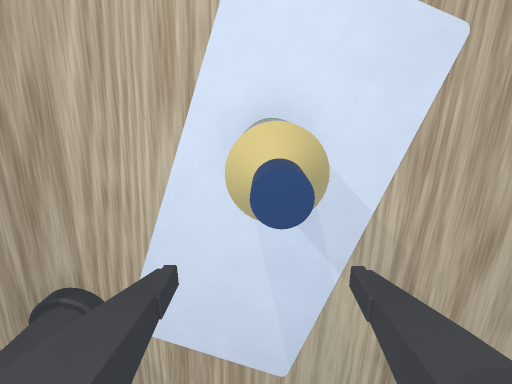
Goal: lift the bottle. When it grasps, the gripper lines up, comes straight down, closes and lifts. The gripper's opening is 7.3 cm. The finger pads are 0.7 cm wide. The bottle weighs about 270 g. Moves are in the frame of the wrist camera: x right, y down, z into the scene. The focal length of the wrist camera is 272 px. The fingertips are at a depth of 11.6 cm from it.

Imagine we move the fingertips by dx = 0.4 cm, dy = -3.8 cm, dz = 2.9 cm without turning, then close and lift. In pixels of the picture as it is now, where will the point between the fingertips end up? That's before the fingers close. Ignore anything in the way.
[268, 186]

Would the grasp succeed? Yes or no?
Yes

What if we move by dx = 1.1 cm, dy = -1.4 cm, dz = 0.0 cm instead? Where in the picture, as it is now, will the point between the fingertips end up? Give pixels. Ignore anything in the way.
[288, 241]

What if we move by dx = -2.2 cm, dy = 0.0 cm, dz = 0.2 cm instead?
[212, 273]

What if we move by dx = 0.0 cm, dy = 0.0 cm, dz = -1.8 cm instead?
[264, 291]

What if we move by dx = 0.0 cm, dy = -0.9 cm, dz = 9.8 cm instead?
[259, 225]

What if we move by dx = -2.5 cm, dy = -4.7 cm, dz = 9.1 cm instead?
[227, 177]

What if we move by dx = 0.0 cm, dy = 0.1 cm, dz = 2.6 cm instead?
[261, 261]

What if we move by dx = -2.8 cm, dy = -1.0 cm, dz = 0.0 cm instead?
[197, 251]

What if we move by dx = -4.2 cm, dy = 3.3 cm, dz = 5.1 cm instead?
[192, 304]
